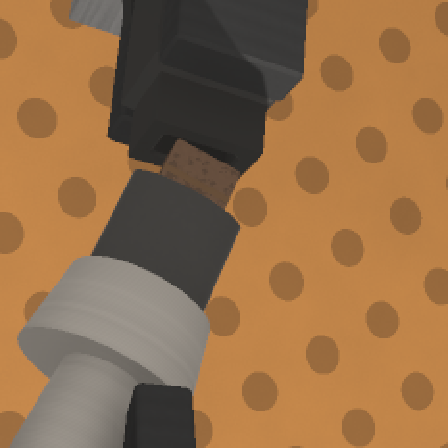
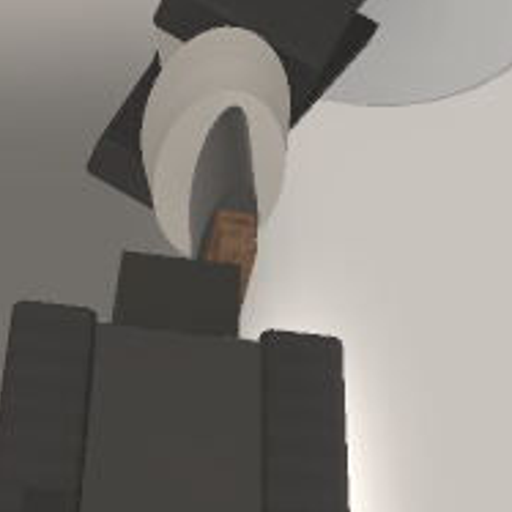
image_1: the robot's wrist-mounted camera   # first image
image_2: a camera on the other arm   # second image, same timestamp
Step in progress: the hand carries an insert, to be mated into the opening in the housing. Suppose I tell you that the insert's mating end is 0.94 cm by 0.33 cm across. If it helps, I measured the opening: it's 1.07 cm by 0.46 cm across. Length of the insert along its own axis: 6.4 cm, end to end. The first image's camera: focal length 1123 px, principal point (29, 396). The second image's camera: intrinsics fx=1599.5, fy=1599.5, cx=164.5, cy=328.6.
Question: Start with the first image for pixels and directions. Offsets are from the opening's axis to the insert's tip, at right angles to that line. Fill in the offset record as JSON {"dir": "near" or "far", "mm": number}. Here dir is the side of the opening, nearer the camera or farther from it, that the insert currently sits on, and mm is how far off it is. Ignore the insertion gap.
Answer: {"dir": "near", "mm": 5}
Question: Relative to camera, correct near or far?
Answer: Far
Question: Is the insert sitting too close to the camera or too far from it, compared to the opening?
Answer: Too close
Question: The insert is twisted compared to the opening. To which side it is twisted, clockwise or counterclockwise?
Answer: Counterclockwise
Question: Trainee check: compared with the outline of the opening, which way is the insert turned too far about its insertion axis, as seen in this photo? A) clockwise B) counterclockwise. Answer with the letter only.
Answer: B
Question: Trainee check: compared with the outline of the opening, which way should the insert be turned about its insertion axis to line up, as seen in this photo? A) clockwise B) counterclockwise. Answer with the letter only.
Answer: A
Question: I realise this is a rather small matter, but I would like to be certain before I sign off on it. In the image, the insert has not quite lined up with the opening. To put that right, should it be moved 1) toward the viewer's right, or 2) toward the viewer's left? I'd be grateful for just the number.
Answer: 2
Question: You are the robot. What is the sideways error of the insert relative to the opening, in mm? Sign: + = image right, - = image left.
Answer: +2 mm
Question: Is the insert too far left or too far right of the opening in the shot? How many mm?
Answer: Right, 2 mm
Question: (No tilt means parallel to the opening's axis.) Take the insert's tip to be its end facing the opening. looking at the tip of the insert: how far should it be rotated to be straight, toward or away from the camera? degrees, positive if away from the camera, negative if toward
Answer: -6°
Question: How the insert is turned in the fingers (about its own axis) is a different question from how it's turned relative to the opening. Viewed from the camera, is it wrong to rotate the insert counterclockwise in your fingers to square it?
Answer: No
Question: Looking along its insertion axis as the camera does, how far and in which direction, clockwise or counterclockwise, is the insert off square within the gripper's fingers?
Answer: It's 9° clockwise off square in the fingers.
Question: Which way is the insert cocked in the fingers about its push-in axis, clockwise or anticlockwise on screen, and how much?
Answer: clockwise, 9°
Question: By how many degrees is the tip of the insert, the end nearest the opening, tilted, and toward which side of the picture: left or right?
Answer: 16° to the right
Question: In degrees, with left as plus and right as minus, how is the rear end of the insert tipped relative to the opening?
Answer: +16°
